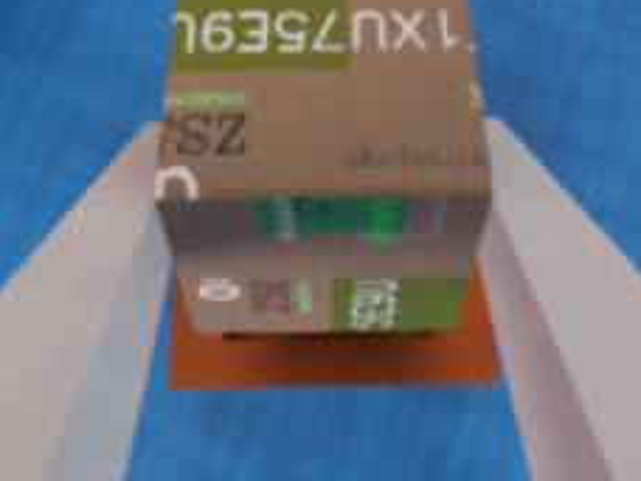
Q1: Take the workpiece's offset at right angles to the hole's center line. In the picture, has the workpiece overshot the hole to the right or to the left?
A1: It has overshot to the right.
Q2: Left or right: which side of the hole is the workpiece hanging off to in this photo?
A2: right
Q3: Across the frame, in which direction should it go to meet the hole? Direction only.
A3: left
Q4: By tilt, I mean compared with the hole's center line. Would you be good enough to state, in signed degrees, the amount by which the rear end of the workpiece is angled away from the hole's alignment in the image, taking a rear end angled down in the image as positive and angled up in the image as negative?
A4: -15°
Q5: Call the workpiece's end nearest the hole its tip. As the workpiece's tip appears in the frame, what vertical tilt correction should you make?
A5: Tip tilted up
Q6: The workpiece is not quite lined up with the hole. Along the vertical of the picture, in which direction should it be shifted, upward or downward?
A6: Upward
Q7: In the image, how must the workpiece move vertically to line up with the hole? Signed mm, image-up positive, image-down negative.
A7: +2 mm
